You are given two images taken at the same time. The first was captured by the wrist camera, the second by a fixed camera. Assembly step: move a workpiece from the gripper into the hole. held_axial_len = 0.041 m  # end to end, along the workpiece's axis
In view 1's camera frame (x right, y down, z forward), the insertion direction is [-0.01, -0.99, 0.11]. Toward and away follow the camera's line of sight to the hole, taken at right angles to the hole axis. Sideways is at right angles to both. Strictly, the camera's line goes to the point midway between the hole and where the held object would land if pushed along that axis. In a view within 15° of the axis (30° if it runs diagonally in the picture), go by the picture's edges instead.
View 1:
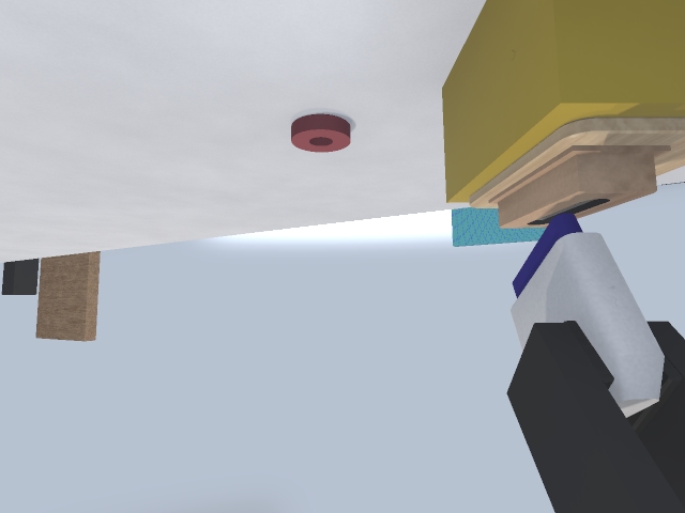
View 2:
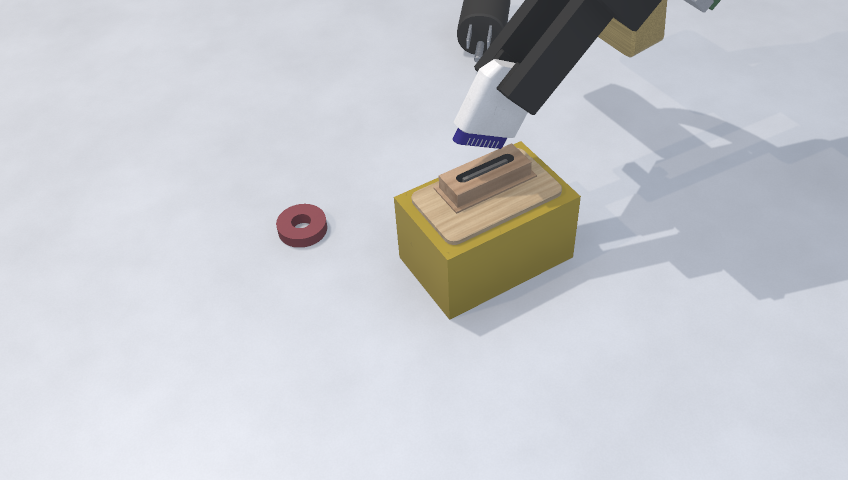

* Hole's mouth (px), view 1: (563, 213)
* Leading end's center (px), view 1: (540, 253)
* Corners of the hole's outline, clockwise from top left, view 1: (523, 224), (587, 199), (615, 199), (544, 224)
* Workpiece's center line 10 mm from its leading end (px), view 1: (553, 286)
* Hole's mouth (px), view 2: (485, 167)
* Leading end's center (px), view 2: (477, 143)
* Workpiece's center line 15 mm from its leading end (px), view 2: (491, 116)
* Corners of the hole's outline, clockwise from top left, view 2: (454, 176), (508, 152), (516, 159), (461, 184)
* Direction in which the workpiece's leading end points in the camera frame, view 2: [-0.40, 0.79, 0.46]
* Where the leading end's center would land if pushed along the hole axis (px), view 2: (477, 160)
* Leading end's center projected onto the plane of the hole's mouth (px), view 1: (537, 214)
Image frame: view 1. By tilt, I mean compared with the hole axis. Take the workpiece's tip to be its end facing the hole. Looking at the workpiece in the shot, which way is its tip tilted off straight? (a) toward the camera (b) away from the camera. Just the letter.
b
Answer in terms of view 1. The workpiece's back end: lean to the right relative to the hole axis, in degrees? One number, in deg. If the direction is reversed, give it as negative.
14.2
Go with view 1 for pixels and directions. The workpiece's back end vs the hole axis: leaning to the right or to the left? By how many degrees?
14.2° right
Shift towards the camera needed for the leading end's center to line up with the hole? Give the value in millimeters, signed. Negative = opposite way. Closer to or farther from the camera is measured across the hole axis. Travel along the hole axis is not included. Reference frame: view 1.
-3.0
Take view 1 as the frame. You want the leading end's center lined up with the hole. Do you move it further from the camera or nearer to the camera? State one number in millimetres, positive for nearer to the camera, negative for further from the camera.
-3.0
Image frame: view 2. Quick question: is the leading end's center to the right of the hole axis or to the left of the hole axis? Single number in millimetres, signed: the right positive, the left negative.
-3.7
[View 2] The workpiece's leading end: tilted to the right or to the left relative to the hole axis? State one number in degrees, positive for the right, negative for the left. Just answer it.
-25.1
